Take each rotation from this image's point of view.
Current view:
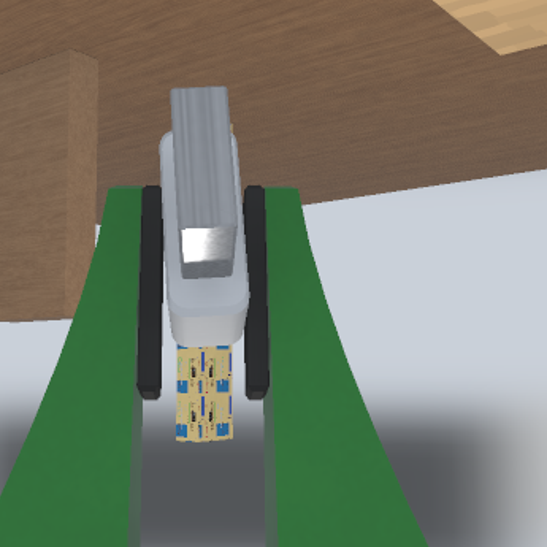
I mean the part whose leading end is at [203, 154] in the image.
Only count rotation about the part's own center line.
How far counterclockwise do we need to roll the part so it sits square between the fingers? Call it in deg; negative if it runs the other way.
-4
